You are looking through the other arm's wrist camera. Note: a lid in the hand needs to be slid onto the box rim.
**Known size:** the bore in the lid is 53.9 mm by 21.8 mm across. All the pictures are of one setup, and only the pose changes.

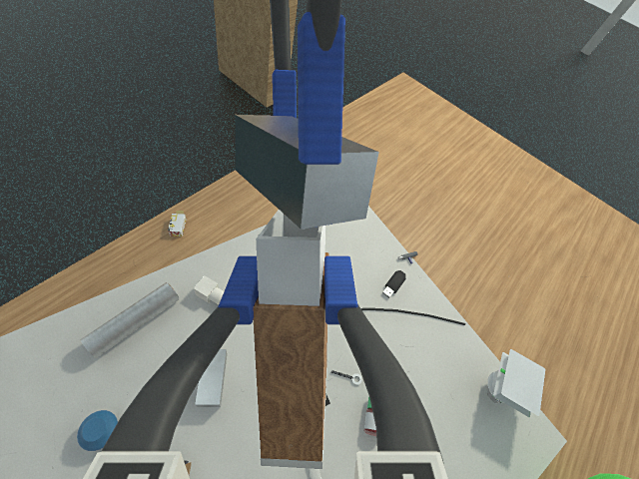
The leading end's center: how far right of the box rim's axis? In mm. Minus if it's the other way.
-2
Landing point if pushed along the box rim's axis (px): [293, 224]

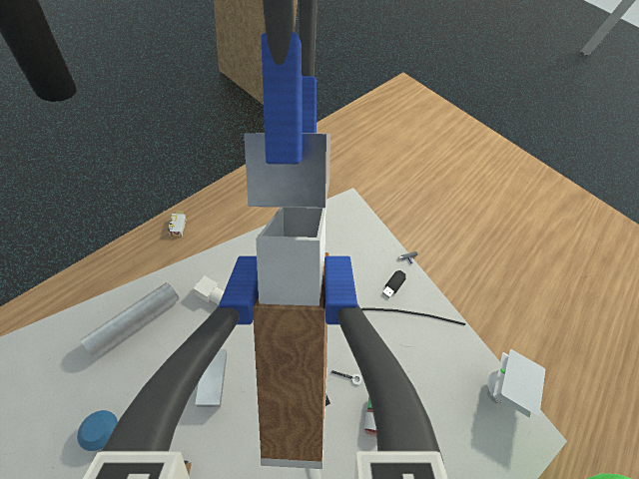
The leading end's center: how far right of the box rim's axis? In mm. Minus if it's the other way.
0
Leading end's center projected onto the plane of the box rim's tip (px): [297, 219]

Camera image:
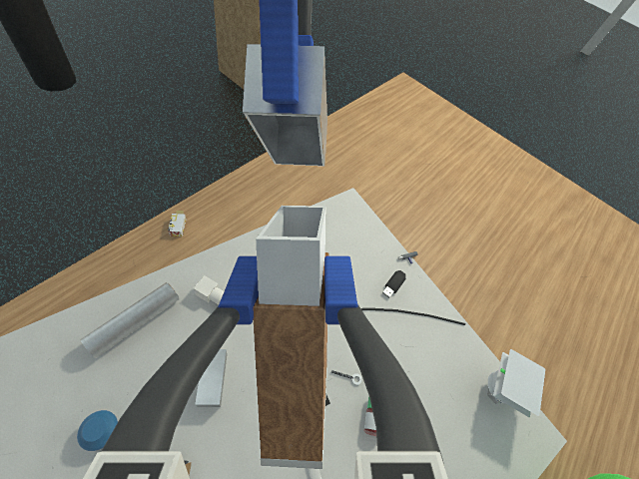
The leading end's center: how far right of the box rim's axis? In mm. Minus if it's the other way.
-2
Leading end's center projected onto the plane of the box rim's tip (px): [293, 216]

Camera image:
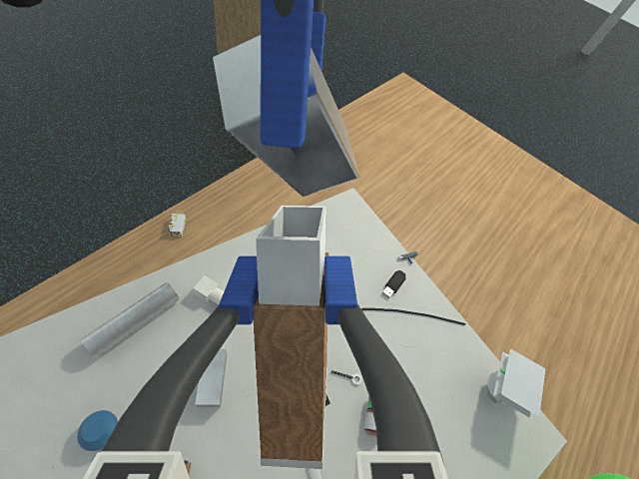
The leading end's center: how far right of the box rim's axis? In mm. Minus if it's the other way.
4
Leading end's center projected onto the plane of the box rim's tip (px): [307, 235]

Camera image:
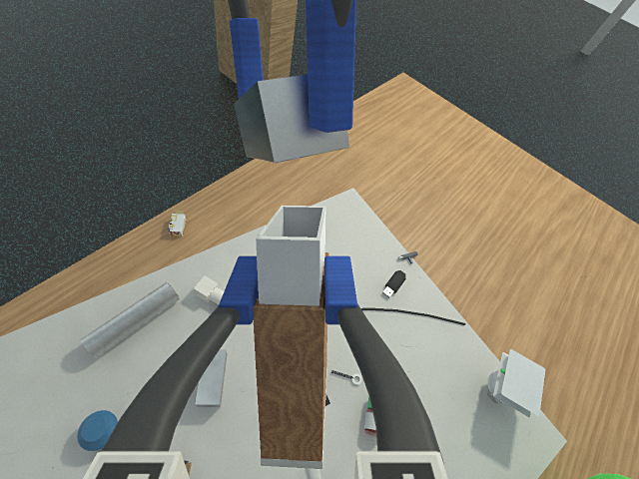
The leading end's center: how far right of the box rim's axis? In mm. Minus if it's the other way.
-3
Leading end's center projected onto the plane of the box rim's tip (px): [290, 219]

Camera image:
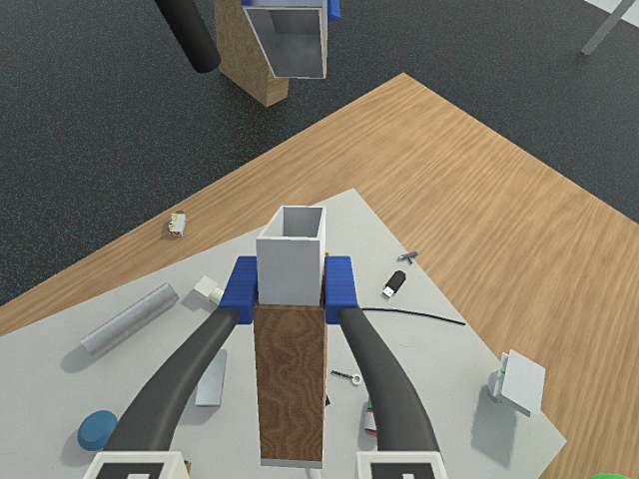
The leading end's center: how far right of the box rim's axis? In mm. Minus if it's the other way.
-1
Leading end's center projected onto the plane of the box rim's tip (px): [294, 212]

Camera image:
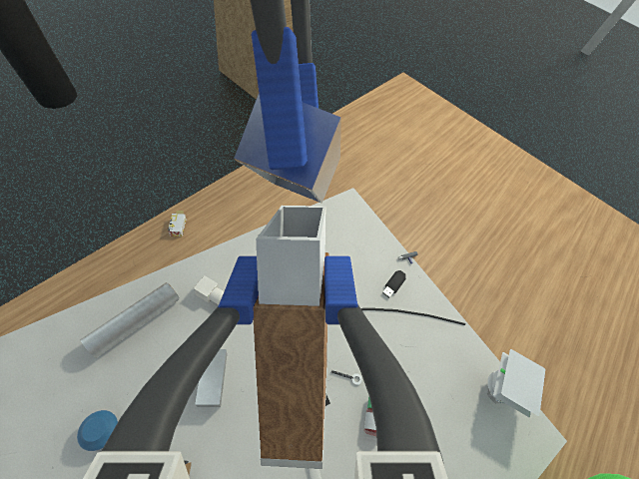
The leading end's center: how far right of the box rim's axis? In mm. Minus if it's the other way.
-3
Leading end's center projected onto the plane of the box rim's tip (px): [288, 223]
